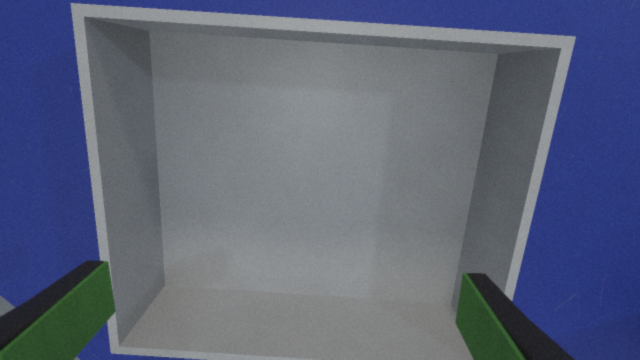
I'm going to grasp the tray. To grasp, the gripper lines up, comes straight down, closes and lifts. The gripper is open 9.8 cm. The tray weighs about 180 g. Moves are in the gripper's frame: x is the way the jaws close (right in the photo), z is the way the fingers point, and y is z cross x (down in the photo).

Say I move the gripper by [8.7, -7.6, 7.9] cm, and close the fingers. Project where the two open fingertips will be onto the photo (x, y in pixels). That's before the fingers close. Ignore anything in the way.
[394, 33] and [626, 40]

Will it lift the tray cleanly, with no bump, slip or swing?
No

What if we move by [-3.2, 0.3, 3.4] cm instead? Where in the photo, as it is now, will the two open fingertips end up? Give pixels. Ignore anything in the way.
[78, 241] and [340, 249]

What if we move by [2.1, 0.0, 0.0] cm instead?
[186, 289] and [533, 301]

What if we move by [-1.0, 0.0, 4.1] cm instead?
[144, 226] and [396, 234]

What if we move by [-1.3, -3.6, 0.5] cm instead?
[58, 157] and [421, 168]

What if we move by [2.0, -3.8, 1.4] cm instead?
[190, 148] and [528, 159]

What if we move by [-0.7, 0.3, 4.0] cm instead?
[152, 234] and [404, 242]

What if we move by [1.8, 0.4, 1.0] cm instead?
[187, 283] and [503, 293]
